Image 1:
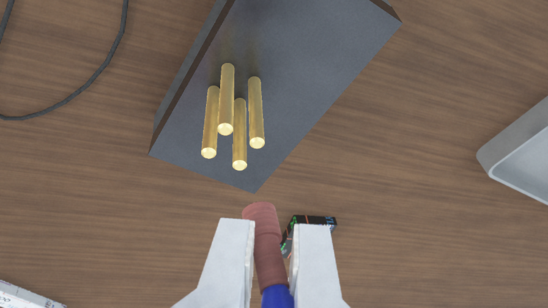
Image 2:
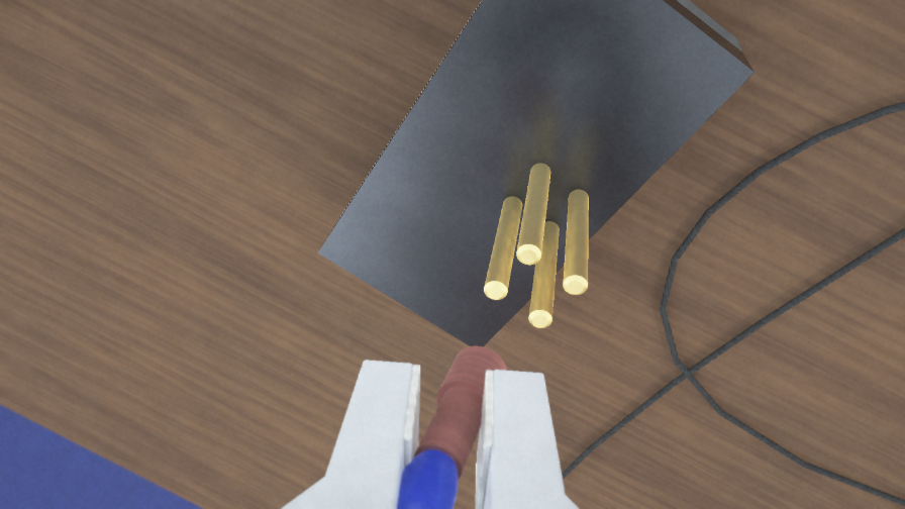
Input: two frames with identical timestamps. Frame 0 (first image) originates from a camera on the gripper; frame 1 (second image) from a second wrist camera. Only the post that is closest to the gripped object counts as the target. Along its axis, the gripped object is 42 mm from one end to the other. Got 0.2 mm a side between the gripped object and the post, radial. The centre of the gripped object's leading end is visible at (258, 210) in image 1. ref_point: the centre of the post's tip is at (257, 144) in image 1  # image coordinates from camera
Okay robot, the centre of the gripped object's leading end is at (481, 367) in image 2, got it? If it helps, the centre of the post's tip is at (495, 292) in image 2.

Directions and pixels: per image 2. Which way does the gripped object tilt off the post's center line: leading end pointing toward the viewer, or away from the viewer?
Away
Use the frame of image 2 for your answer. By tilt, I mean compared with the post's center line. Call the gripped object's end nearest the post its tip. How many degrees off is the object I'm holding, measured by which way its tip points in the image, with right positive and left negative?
8°
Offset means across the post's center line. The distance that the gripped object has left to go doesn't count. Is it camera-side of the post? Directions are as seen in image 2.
Yes.
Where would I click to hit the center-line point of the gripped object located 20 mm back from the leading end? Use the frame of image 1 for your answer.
(270, 267)
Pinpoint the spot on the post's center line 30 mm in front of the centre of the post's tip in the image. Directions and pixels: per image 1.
(260, 207)
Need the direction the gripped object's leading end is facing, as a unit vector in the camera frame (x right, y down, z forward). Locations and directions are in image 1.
[-0.20, -0.73, 0.65]
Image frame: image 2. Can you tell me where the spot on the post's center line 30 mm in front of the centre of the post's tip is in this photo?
(477, 382)
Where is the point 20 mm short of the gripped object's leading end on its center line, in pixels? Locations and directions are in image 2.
(450, 436)
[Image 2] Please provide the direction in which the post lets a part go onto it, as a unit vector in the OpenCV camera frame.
[0.17, -0.55, 0.82]
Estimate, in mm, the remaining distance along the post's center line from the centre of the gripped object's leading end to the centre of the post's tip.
28.9 mm
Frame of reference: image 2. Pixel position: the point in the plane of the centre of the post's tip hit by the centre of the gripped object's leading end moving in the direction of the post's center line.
(498, 282)
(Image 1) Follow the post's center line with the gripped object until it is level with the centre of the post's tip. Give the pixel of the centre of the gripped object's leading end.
(255, 150)
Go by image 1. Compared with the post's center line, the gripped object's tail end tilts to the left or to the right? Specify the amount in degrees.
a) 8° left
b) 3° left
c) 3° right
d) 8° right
d
